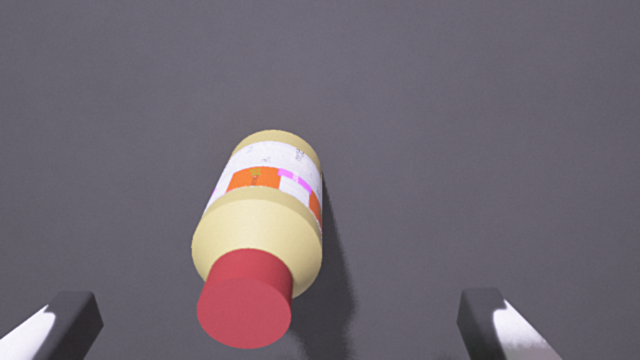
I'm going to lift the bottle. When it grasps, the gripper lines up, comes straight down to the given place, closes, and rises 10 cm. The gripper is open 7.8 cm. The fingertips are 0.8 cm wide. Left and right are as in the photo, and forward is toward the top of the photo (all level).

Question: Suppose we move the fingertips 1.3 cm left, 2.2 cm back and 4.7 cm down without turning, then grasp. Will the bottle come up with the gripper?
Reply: Yes.
